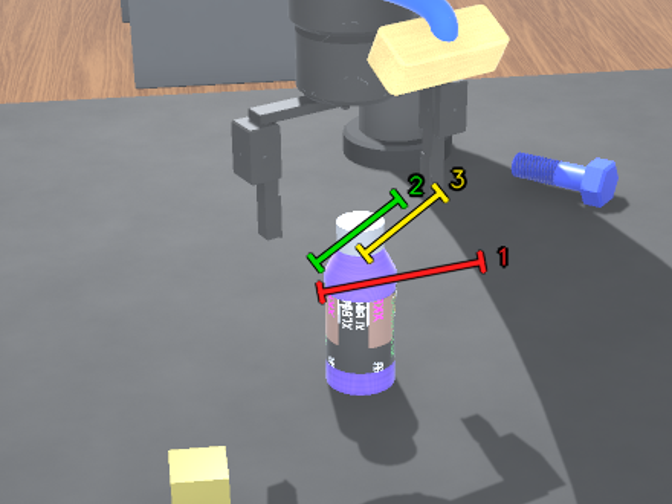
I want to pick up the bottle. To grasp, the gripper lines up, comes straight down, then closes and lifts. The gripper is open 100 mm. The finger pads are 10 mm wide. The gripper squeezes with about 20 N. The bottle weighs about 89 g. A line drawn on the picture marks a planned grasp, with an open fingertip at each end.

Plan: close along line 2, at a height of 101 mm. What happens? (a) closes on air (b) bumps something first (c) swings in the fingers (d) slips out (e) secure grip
e
